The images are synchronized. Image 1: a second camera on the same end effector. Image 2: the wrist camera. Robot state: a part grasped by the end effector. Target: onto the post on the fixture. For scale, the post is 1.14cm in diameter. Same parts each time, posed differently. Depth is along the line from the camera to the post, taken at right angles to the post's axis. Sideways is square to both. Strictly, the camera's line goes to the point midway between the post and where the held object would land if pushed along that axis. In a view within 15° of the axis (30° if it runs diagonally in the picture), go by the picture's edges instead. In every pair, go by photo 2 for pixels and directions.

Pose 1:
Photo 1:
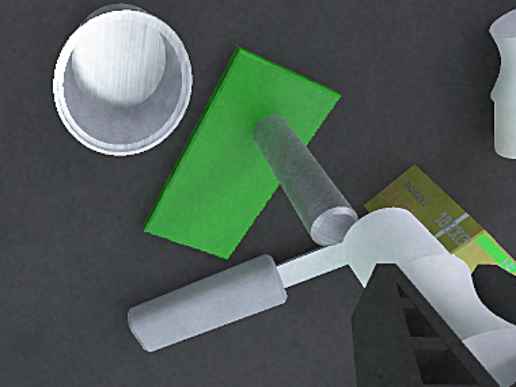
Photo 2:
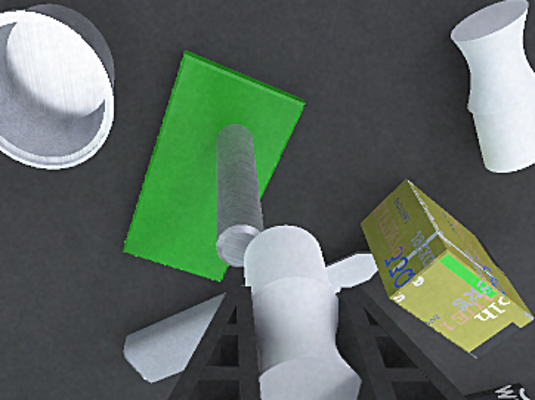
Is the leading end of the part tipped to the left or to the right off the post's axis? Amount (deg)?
0°
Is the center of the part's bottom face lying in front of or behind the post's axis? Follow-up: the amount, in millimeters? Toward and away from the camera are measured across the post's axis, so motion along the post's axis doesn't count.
behind, 1.5 mm
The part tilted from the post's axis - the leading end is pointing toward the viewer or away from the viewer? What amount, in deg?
away, 1°
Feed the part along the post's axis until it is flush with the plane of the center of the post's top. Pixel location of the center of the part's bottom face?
[280, 250]

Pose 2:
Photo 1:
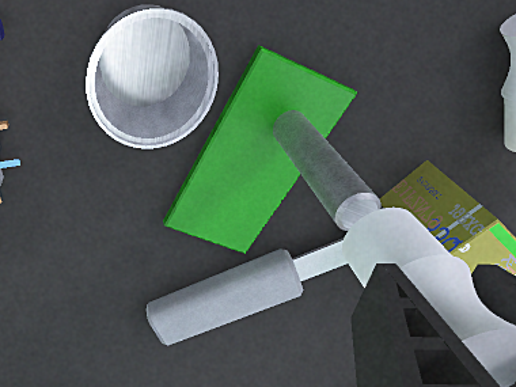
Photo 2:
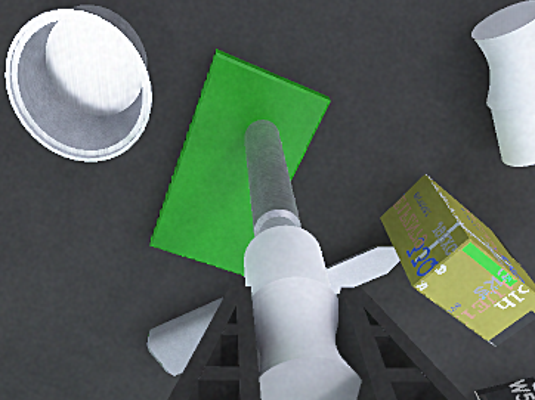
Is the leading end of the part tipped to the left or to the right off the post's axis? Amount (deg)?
0°
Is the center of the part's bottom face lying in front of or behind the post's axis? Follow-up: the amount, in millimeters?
0.0 mm
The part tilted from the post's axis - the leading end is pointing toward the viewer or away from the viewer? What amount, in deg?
0°
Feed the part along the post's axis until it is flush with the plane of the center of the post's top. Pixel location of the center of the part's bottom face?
[277, 233]

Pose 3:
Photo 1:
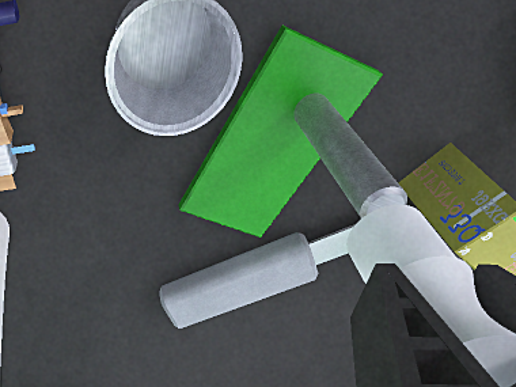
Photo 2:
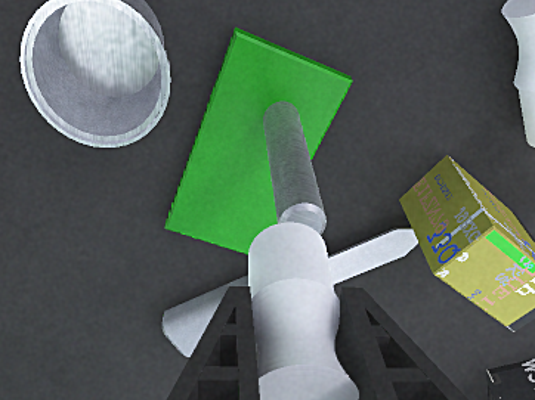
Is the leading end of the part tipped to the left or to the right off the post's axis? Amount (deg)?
right, 2°
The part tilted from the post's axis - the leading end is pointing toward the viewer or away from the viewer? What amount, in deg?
away, 1°
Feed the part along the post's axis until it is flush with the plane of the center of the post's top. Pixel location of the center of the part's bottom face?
[282, 228]

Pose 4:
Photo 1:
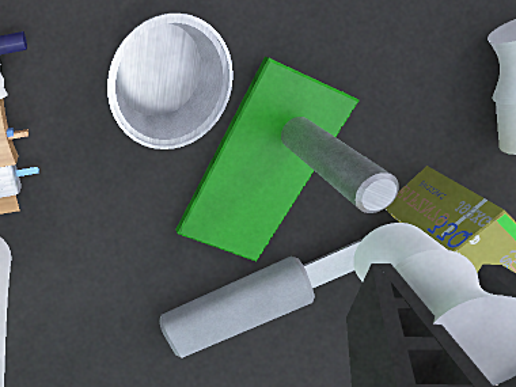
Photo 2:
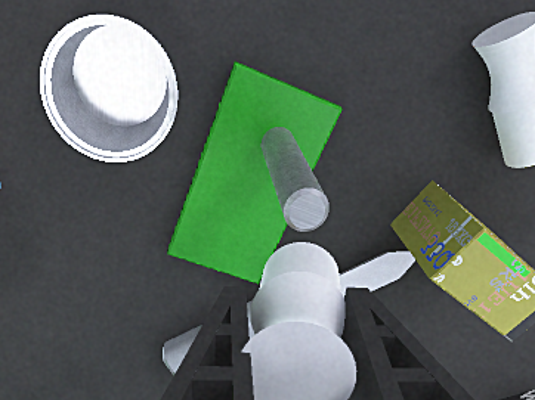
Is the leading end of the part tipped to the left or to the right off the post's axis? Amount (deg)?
right, 7°
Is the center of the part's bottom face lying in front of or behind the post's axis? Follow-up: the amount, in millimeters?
behind, 6.2 mm
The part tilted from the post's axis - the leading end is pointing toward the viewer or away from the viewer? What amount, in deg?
away, 10°
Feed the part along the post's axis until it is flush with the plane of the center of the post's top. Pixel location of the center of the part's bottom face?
[289, 243]
